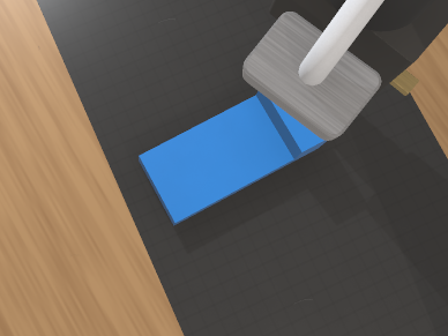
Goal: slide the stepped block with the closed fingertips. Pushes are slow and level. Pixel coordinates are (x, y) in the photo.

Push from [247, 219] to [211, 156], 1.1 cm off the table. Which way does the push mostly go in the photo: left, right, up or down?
up

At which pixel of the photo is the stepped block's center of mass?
[243, 144]

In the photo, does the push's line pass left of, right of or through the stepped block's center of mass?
Left of it

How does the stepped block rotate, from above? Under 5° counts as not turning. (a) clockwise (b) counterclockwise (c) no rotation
a
